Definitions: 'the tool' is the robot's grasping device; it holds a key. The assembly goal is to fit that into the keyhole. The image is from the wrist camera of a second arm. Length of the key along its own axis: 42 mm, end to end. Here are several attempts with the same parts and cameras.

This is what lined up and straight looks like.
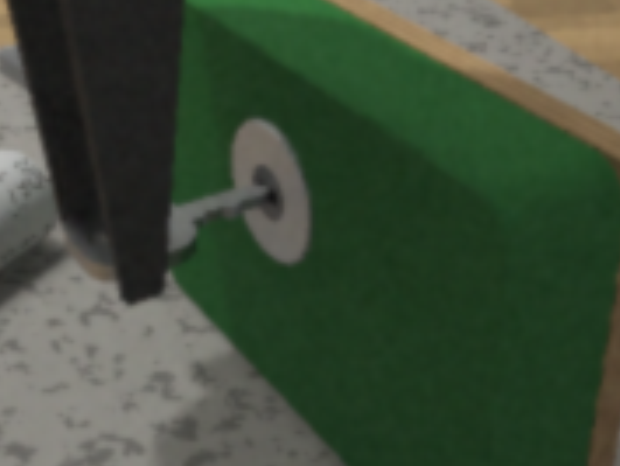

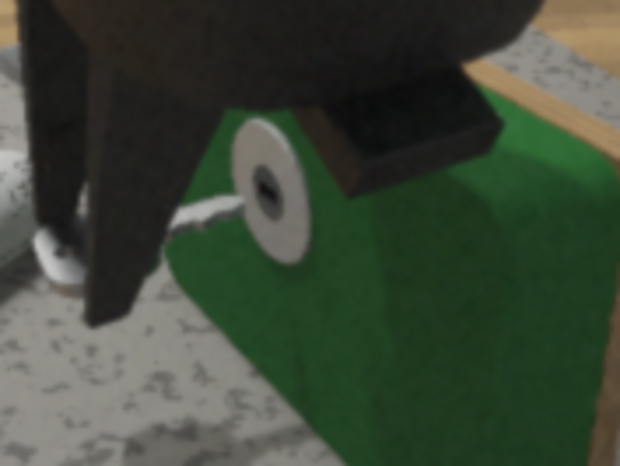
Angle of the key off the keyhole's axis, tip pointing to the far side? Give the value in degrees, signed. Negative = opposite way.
-9.3
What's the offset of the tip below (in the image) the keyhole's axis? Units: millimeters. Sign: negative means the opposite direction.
+0.6
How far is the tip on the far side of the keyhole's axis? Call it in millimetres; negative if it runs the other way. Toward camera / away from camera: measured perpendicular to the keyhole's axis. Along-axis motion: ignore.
+1.1
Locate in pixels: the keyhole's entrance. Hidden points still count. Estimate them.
(268, 193)
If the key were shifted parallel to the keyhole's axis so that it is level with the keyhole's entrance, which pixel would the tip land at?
(266, 196)
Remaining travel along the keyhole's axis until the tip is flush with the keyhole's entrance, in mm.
5.4 mm

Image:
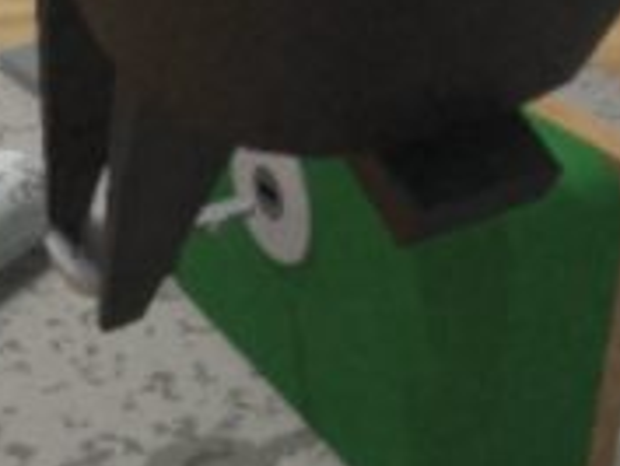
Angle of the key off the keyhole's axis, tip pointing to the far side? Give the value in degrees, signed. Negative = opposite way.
0.0
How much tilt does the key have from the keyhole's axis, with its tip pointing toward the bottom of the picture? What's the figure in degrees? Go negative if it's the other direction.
0.0
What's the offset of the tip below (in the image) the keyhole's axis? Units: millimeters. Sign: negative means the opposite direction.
+1.7
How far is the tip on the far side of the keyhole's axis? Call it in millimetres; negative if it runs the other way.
+1.0
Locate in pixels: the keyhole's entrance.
(268, 193)
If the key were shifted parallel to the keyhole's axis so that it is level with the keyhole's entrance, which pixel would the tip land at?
(268, 201)
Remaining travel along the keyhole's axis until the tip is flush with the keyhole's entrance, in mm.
3.6 mm

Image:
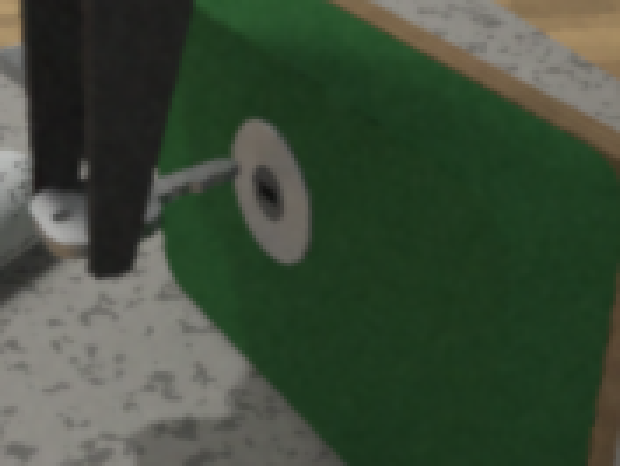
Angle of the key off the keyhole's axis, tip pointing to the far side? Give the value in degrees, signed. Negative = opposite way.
-4.1
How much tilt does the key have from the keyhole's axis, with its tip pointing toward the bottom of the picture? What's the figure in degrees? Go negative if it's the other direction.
-1.3
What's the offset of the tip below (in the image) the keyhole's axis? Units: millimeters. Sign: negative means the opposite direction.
-6.8
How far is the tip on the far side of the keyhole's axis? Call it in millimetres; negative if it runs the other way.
+0.5
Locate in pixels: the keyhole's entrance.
(268, 193)
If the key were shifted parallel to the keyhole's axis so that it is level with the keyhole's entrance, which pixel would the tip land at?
(257, 161)
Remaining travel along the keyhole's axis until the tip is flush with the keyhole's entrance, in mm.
4.4 mm

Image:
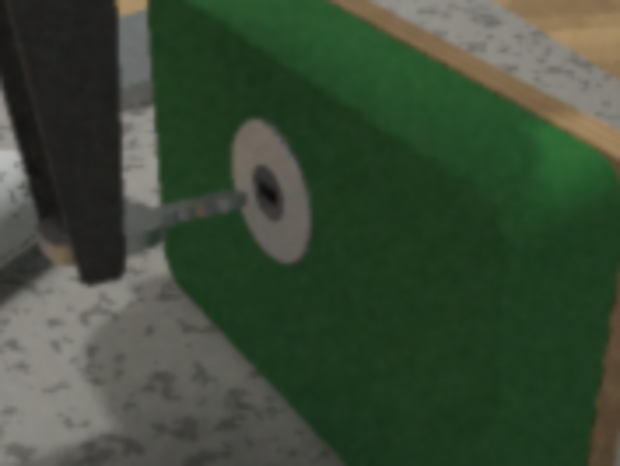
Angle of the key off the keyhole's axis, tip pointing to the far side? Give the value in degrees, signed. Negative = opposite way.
-4.6
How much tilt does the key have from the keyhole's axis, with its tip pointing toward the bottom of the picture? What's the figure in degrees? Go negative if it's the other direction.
+3.8
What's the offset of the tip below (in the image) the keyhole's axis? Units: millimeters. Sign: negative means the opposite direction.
-0.6
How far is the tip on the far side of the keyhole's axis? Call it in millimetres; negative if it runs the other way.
+1.7
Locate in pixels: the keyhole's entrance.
(268, 193)
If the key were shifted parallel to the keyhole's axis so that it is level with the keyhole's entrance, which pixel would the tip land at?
(263, 191)
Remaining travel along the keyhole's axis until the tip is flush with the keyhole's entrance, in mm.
4.4 mm

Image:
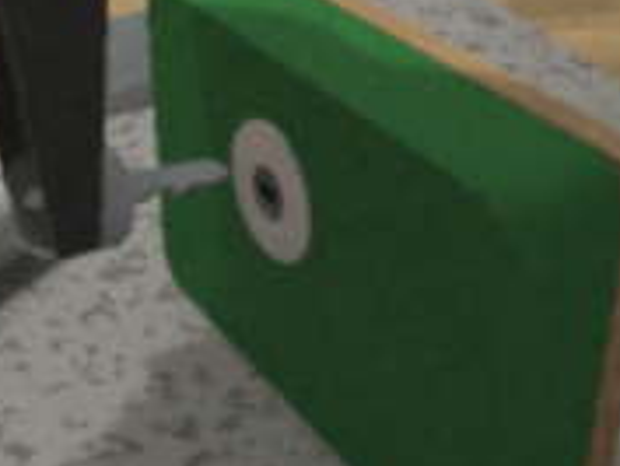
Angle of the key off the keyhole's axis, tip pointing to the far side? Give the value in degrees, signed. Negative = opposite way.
-11.9
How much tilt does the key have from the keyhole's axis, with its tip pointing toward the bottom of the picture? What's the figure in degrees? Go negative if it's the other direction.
+7.9
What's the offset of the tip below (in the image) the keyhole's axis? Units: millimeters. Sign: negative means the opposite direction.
-6.1
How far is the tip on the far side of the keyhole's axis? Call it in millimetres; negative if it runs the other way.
-3.7
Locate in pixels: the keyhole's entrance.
(268, 193)
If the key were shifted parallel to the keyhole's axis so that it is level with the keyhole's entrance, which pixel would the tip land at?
(267, 161)
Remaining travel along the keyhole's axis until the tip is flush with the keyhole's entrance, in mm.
9.2 mm

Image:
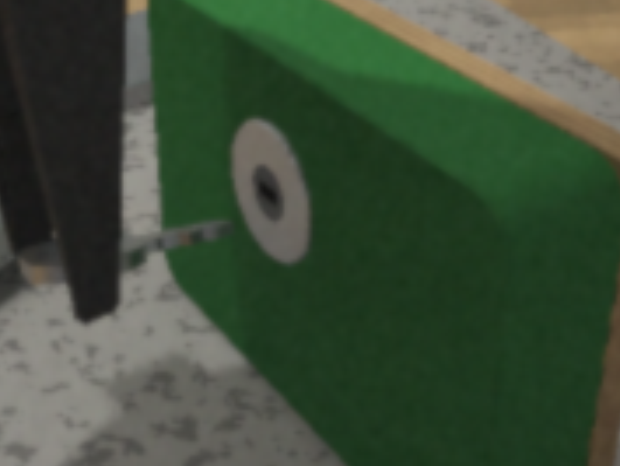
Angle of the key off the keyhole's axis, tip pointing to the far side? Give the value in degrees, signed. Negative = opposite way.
-6.3
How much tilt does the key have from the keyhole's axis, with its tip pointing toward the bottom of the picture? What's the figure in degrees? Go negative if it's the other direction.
+6.2
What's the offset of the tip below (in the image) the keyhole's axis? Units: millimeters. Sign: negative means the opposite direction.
+4.2
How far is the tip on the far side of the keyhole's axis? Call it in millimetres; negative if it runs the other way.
+1.6
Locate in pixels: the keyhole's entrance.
(268, 193)
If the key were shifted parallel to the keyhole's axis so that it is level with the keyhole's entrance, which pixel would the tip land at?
(271, 214)
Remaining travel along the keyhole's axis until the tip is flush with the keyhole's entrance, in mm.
9.2 mm

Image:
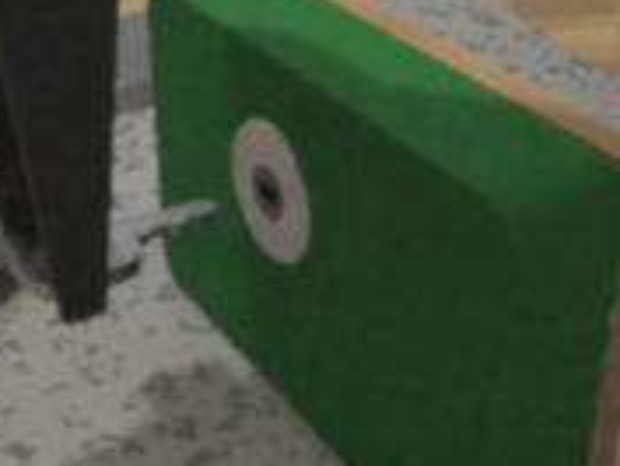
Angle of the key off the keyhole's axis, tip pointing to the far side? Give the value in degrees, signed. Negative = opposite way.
+0.2
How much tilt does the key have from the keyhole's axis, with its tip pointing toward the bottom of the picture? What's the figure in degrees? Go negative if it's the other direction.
+0.3
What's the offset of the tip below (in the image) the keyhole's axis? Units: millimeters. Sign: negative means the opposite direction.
0.0
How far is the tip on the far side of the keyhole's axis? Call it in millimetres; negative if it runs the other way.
0.0
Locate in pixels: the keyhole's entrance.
(268, 193)
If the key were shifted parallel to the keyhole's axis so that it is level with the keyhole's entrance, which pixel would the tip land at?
(268, 193)
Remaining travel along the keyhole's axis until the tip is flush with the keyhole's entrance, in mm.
11.8 mm
